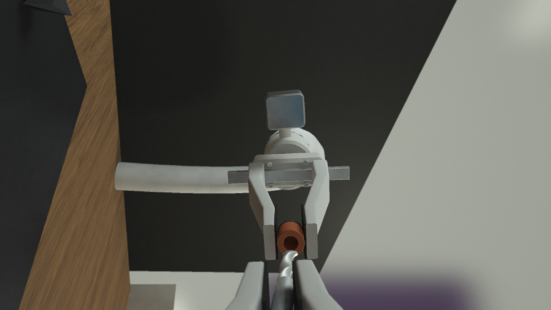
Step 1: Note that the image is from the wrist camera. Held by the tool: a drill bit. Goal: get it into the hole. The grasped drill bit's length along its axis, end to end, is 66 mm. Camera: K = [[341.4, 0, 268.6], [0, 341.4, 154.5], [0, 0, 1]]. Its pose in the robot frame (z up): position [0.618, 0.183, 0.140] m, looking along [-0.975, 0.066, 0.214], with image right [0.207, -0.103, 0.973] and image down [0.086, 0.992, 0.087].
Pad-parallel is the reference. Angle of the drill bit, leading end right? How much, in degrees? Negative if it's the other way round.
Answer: 6
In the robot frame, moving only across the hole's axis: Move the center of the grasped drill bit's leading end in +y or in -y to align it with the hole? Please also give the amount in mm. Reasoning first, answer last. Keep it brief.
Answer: Move right ≈ 0.4 mm, along [0.26, -0.14, 0.96]
Move away from the camera ≈ 2.1 mm, along [0.04, 0.99, 0.13]
y: 0.4 × -0.14 + 2.1 × 0.99 = 2.0 mm
Answer: 2.0 mm +y
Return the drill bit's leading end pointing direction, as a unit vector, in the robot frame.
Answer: [-0.95, 0.01, 0.32]
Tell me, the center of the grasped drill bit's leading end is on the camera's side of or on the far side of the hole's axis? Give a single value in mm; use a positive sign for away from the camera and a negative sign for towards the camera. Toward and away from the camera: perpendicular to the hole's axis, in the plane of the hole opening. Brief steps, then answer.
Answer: Leading end at [290, 253], hole at [290, 243]
Gap along the axis ≈ 22.8 mm
Pushed straight in, it lands at [289, 239]
Its miss has a component of 3.7 px towards the camera
Scale that way ≈ 1.74 px/mm
Offset = 3.7 / 1.74 = 2.1 mm
Answer: -2.1
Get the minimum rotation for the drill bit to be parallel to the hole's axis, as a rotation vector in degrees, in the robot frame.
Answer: [0, -4, 0]
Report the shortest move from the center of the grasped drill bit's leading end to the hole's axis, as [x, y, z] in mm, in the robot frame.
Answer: [0.2, 2.0, 0.7]
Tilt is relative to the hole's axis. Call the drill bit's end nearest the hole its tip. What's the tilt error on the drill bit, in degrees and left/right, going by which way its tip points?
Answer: 4° right
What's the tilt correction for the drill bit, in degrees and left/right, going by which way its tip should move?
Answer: 4° left
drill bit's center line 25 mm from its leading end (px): [287, 273]
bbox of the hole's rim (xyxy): [283, 236, 298, 250]
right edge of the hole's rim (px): [298, 243]
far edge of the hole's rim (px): [290, 250]
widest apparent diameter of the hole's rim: 15 px
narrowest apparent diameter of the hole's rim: 14 px
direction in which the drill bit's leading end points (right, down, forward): [0.11, -0.05, 0.99]
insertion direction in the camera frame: [0.05, -0.06, 1.00]
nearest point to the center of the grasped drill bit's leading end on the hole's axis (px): [291, 258]
